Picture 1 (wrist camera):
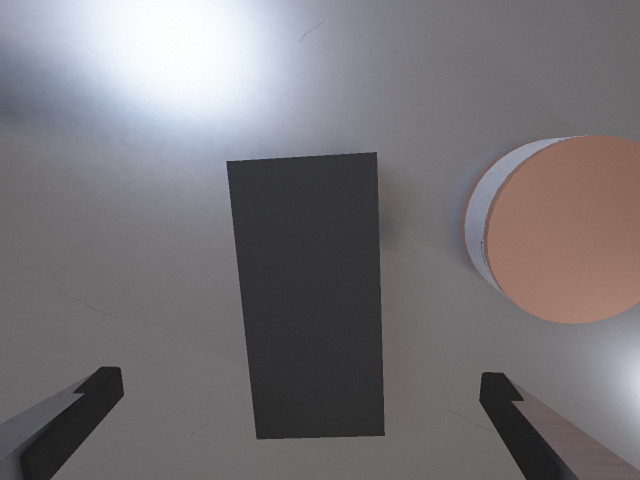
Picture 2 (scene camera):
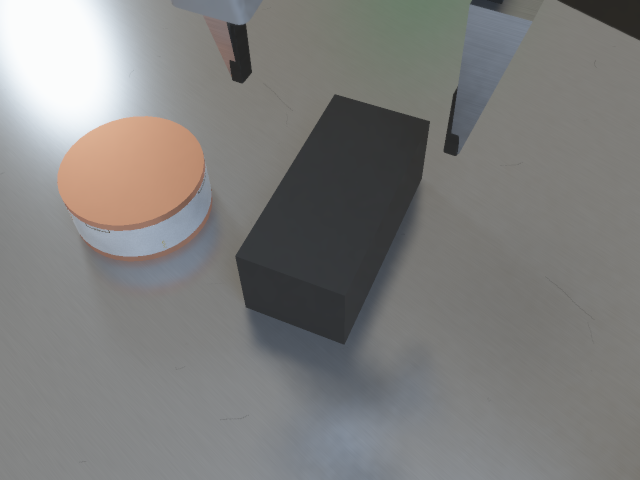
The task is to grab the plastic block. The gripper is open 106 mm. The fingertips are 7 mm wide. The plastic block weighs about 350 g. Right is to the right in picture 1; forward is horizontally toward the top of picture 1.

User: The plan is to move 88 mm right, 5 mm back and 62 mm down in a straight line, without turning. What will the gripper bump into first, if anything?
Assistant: The plastic block
